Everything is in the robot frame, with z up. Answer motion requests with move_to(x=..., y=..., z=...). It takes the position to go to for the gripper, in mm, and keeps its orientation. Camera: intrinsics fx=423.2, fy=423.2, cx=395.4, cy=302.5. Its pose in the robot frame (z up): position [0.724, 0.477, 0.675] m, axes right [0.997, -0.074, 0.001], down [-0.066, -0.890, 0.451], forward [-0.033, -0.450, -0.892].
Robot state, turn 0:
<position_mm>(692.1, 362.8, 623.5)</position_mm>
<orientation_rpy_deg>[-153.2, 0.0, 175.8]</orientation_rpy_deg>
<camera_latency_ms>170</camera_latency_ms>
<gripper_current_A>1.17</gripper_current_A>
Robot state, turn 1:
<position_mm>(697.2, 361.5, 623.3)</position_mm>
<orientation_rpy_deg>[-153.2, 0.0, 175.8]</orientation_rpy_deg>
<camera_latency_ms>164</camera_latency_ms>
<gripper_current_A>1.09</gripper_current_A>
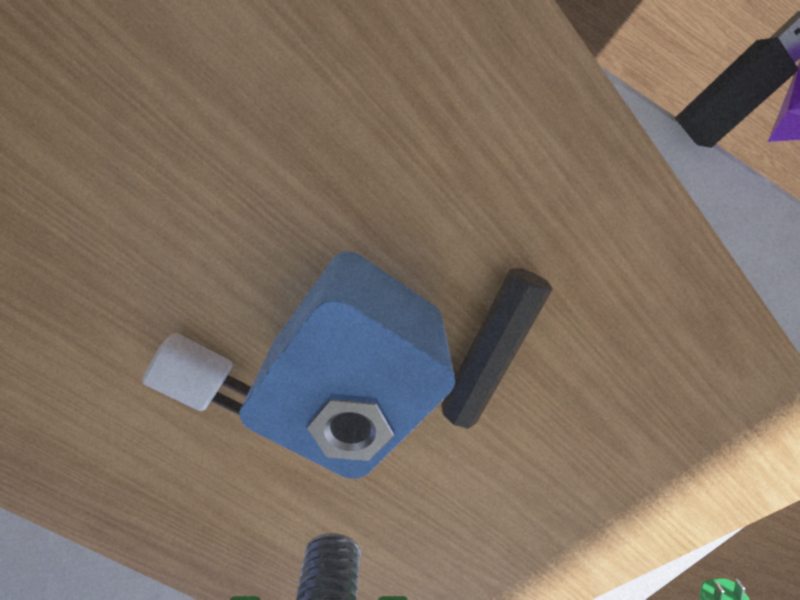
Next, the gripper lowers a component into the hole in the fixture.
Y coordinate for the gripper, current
361.5
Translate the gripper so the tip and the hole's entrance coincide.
move_to(x=697.1, y=359.5, z=575.1)
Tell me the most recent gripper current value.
1.09 A
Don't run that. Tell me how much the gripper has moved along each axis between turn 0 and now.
(5.1, -1.3, -0.2)
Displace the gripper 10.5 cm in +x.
move_to(x=802.2, y=361.5, z=623.3)
